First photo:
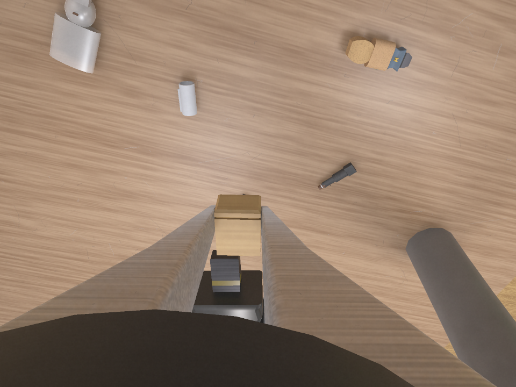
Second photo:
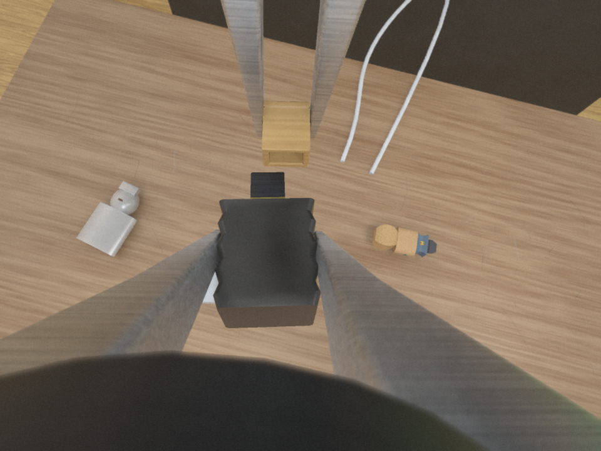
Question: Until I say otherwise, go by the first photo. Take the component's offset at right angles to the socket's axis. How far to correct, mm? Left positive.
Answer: -6.9 mm
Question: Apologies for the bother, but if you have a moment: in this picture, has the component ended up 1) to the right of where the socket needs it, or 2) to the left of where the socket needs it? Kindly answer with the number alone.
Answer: 2
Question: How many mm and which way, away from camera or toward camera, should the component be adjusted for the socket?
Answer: 3.7 mm toward the camera.
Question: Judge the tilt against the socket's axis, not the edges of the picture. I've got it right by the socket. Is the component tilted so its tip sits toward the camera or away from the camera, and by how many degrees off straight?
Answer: Tip away from the camera, 8.7°
